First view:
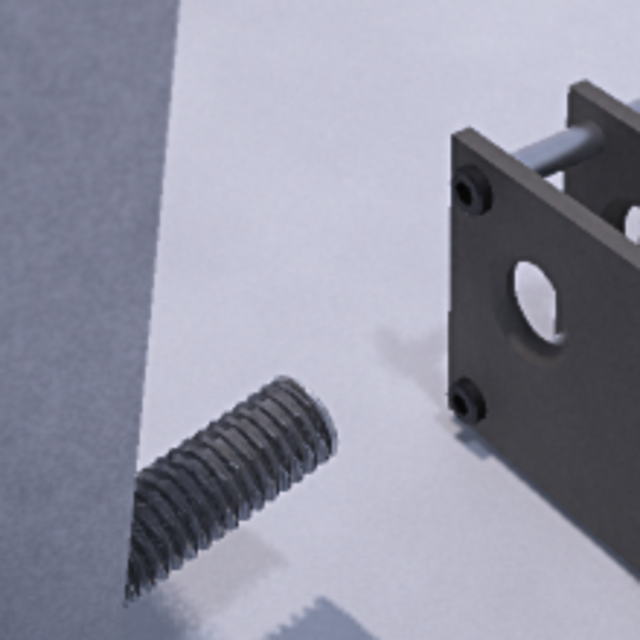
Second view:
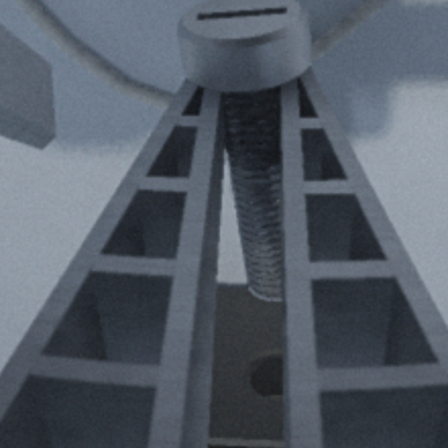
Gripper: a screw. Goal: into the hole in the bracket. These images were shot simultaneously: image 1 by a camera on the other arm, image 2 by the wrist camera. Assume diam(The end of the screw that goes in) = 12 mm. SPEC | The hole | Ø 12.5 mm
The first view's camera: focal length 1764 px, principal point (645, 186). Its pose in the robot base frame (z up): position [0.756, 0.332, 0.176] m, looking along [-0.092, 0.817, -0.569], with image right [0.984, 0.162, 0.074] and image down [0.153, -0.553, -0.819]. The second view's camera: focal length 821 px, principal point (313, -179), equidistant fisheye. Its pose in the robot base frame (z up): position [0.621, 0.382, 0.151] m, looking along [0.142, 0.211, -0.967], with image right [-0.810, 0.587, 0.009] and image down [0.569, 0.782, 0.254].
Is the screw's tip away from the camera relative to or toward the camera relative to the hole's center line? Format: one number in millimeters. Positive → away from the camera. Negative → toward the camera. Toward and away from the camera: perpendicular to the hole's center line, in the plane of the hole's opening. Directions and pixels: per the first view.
-0.8
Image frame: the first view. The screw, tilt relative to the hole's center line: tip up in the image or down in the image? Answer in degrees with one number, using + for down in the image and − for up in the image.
-8.1
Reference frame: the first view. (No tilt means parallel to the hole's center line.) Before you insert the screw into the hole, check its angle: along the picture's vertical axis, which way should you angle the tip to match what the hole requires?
Down
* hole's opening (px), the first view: (526, 310)
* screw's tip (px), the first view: (307, 415)
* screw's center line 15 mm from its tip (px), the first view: (206, 486)
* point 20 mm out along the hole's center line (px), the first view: (402, 372)
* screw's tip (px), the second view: (276, 283)
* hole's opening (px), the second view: (277, 375)
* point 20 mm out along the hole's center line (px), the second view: (277, 322)
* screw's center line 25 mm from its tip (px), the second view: (263, 187)
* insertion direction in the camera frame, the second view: [-0.03, 0.97, 0.25]
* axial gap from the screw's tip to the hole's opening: 34.0 mm
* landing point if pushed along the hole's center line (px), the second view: (276, 378)
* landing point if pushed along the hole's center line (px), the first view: (527, 305)
